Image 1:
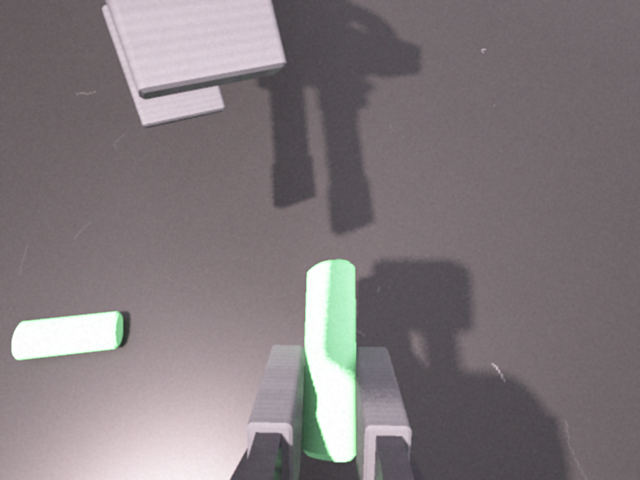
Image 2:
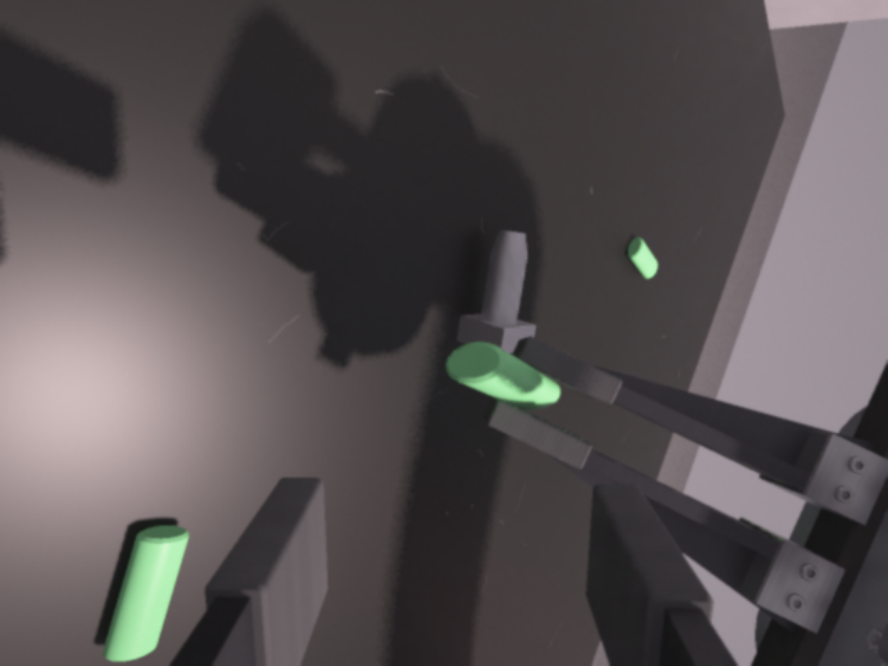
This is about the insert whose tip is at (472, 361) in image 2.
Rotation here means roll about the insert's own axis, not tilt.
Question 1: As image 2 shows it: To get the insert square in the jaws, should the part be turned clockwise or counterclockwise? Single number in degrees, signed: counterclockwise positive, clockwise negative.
-27
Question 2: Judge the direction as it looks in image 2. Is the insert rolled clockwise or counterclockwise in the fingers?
Counterclockwise
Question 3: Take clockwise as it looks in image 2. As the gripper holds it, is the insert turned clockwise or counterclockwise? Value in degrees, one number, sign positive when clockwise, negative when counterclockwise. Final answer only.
-27
